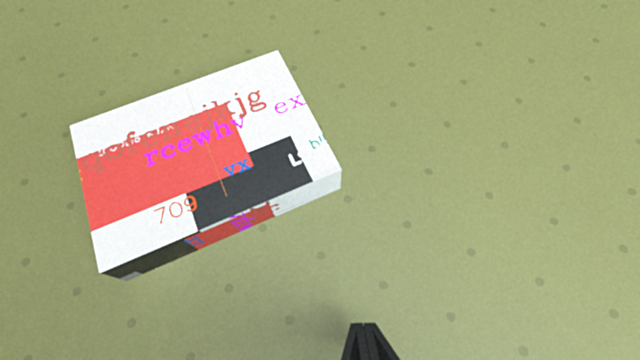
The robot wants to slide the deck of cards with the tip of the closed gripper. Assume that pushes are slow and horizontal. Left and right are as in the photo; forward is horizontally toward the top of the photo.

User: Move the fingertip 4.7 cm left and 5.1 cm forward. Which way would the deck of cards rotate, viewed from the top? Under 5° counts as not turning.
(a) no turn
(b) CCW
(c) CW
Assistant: a
